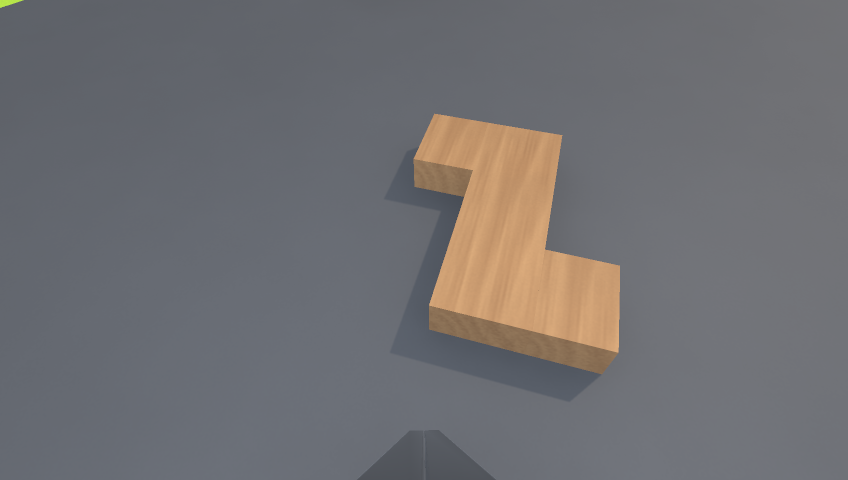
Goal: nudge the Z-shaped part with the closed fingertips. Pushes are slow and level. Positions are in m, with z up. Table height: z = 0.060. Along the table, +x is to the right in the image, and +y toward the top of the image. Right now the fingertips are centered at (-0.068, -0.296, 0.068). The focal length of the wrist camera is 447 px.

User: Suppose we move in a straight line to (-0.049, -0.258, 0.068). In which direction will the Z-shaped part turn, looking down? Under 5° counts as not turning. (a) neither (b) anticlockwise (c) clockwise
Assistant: a

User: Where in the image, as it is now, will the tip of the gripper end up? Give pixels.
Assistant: (491, 300)

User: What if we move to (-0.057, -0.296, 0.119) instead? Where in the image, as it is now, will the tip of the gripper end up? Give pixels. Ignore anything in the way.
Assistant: (496, 340)
